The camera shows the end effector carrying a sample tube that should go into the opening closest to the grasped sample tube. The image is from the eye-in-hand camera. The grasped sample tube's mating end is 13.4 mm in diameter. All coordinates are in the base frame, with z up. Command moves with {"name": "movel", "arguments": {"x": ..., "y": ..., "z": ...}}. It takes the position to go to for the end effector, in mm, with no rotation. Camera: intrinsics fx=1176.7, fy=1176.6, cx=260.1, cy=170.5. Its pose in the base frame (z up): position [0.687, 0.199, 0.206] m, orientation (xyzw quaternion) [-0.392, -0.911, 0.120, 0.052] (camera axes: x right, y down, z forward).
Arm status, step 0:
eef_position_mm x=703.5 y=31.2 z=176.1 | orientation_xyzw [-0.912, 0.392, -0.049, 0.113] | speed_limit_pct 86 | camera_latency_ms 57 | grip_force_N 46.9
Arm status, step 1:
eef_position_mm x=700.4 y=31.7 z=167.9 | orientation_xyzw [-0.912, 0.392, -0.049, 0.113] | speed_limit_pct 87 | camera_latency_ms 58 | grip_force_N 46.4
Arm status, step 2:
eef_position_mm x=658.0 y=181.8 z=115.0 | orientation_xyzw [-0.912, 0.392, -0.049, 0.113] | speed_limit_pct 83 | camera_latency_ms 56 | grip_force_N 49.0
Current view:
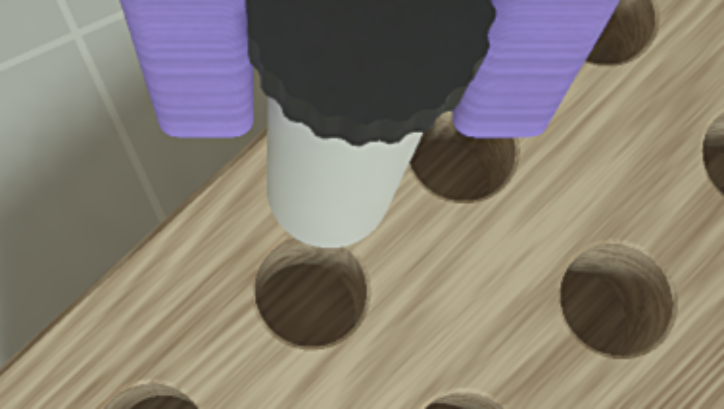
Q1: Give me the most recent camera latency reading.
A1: 56 ms
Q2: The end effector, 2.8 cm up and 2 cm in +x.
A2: {"name": "movel", "arguments": {"x": 678.0, "y": 181.8, "z": 143.0}}
